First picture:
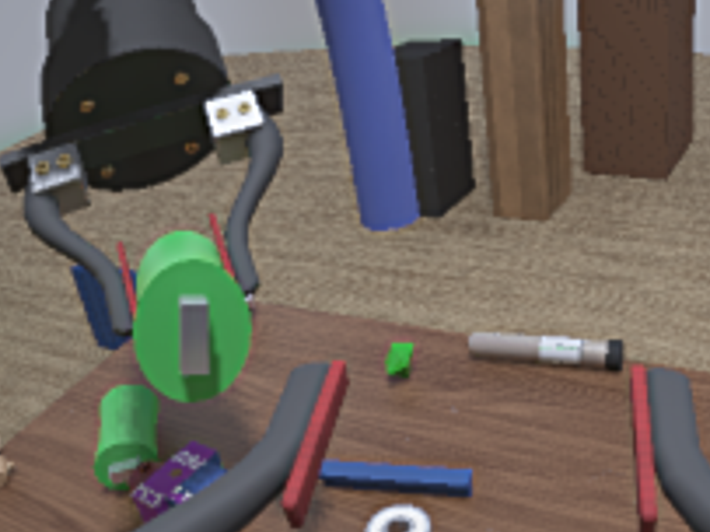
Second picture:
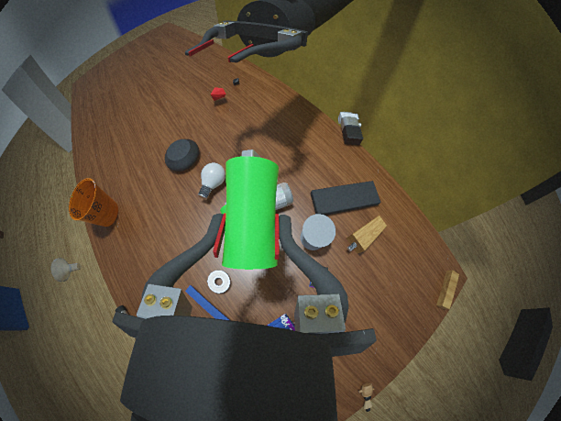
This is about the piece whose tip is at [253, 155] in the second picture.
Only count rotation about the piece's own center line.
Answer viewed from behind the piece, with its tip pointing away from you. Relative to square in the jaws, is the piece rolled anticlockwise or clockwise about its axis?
anticlockwise
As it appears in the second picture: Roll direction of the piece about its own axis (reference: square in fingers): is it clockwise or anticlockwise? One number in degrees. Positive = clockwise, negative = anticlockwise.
-17
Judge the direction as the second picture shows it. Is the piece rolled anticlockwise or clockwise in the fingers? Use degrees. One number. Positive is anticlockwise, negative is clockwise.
17
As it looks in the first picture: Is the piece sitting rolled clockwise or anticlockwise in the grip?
clockwise
